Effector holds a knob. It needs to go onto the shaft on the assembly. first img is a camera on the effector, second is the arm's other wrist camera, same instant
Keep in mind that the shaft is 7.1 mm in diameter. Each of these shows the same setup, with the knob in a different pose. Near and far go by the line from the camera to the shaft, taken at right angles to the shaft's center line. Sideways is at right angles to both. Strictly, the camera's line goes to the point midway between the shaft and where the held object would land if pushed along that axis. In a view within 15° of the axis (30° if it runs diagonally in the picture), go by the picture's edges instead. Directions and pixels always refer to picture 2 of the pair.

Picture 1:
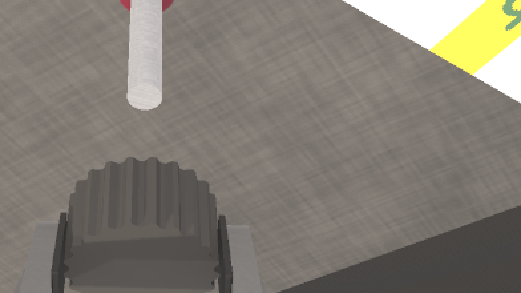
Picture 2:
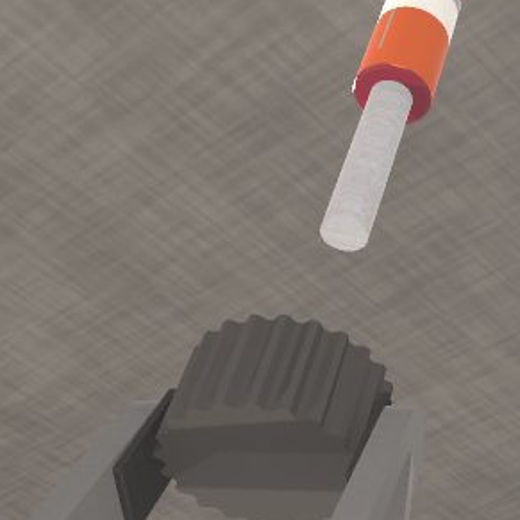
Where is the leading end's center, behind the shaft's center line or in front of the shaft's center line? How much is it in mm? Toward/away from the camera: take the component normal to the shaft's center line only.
0.0 mm

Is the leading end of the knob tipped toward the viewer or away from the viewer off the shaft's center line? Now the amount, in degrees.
0°

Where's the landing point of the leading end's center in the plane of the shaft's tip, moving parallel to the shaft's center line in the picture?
[344, 234]

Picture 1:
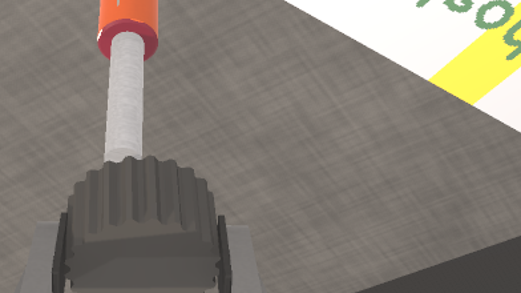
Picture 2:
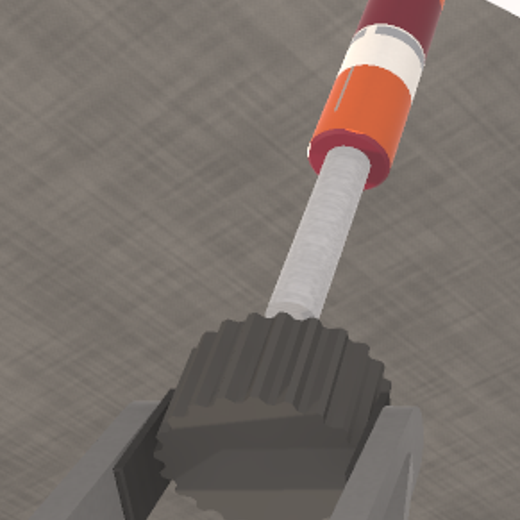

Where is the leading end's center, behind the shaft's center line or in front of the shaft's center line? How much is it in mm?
In front, 2.5 mm

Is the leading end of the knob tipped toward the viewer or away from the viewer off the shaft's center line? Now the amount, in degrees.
Away, 3°

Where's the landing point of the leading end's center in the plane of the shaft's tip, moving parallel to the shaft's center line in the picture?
[314, 314]

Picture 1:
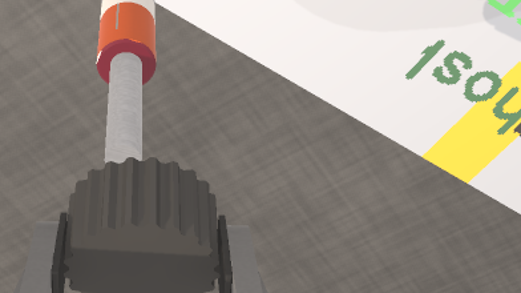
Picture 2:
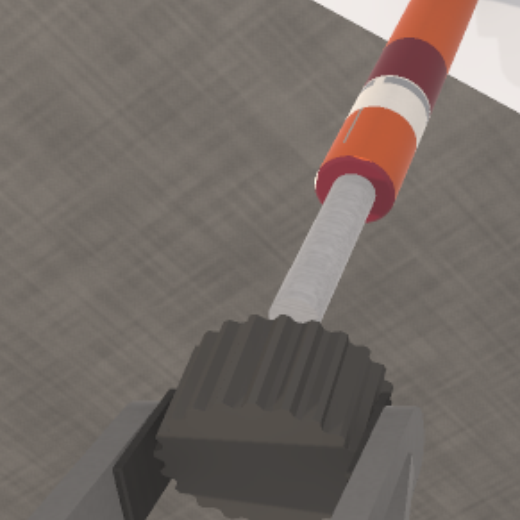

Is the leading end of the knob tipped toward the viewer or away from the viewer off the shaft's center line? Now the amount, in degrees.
Toward, 9°

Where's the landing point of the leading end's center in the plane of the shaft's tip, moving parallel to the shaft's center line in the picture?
[320, 319]

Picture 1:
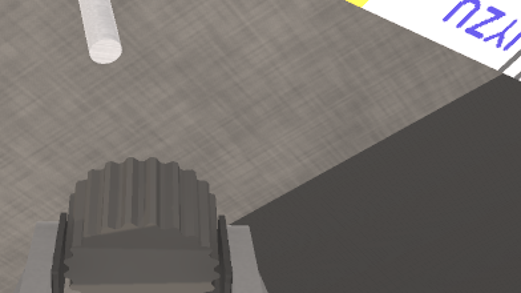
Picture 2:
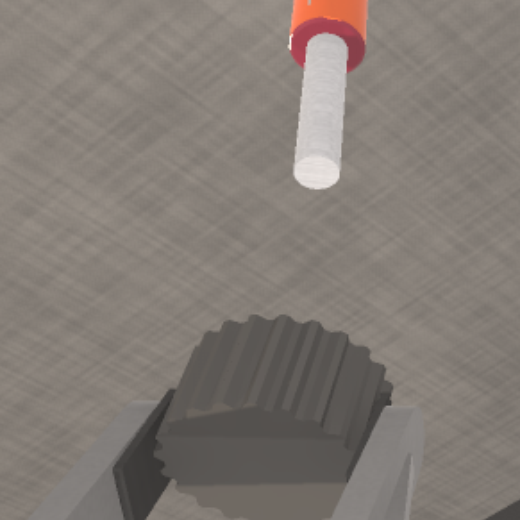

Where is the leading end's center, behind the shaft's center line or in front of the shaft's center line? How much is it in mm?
In front, 2.6 mm

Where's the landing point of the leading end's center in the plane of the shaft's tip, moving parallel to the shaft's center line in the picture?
[313, 160]
